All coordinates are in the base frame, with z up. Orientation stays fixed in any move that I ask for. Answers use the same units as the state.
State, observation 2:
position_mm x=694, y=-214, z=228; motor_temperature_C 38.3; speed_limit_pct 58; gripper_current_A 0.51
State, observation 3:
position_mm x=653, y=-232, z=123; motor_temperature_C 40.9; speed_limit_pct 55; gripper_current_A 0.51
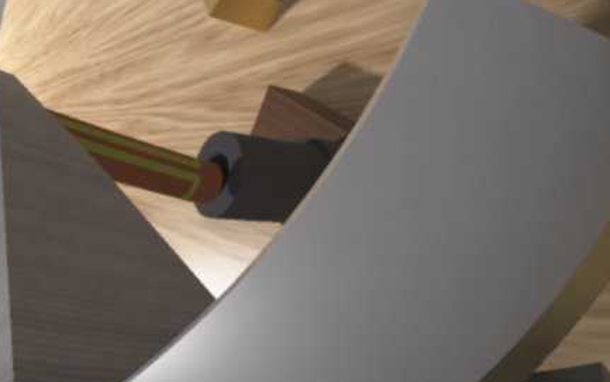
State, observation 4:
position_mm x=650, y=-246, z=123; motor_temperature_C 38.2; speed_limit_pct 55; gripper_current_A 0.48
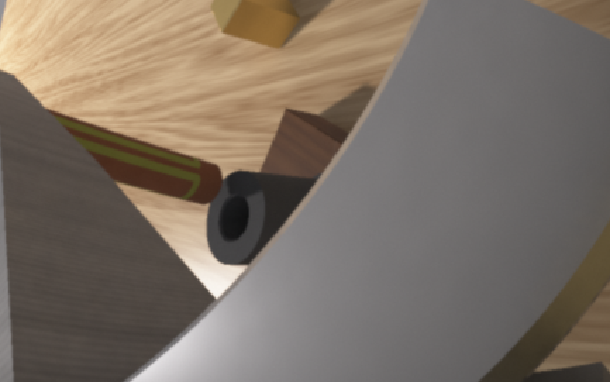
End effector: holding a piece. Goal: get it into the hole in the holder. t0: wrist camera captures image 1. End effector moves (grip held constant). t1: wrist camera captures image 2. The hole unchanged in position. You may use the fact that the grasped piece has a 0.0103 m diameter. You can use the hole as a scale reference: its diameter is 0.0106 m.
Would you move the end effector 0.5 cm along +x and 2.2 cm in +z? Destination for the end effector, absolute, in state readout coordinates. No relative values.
x=655, y=-246, z=145
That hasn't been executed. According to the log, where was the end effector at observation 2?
x=694, y=-214, z=228
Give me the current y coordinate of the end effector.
-246 mm
